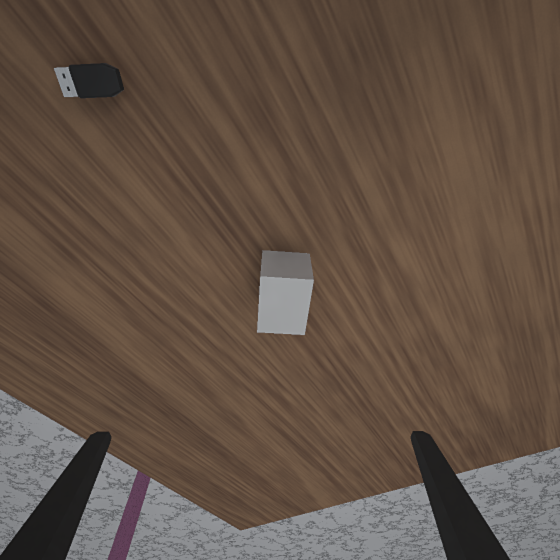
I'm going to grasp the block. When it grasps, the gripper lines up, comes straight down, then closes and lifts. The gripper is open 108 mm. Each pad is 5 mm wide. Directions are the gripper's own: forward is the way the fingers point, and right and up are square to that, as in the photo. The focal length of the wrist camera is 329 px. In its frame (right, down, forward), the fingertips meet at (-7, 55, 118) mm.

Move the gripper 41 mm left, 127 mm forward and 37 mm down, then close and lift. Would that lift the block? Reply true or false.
false

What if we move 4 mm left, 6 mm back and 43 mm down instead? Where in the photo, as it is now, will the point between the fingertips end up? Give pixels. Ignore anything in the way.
(253, 505)

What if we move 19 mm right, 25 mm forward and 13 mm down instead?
(307, 396)
